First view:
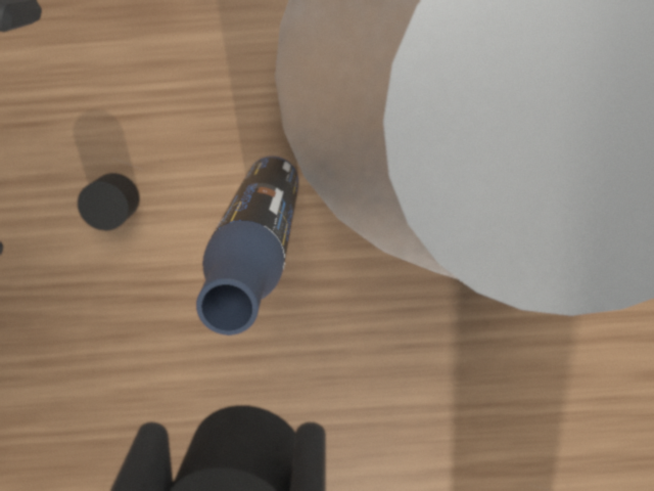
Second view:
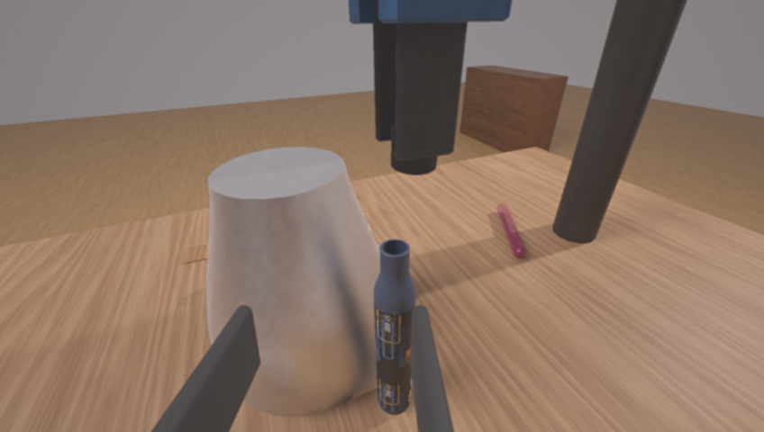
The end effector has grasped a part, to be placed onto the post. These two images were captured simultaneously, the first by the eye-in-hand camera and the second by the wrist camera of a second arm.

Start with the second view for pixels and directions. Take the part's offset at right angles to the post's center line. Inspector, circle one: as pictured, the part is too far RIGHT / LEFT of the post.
Right
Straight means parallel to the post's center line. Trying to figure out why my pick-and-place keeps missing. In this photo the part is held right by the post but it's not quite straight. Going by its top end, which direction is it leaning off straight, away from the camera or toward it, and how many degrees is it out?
Toward the camera, 3°
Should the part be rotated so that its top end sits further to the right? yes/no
no
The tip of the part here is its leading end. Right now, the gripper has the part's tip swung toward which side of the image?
Left
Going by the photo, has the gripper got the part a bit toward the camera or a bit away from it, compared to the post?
A bit away from the camera, 11 mm.
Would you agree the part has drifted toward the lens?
No
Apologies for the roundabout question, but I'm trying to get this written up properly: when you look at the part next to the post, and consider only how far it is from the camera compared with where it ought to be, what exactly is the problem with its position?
It's too far from the camera
